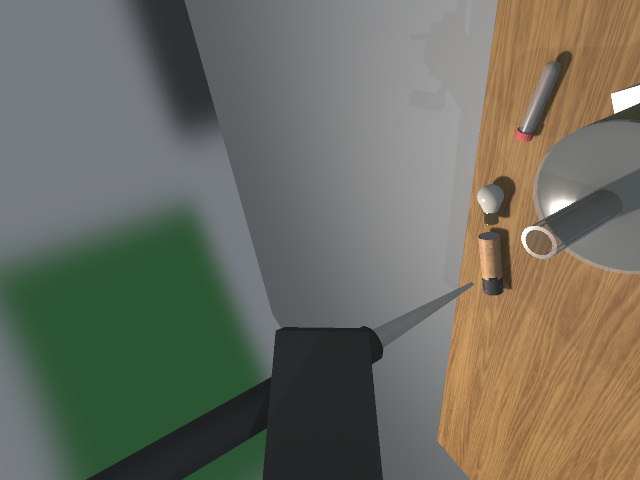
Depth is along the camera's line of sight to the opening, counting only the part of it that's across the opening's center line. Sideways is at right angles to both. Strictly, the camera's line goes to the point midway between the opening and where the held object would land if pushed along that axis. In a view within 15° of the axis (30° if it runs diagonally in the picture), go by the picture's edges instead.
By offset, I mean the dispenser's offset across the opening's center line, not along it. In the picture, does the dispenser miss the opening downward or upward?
It misses downward in the picture.

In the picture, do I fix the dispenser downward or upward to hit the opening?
Fix it upward in the picture.

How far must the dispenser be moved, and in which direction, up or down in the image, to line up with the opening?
0.8 mm up
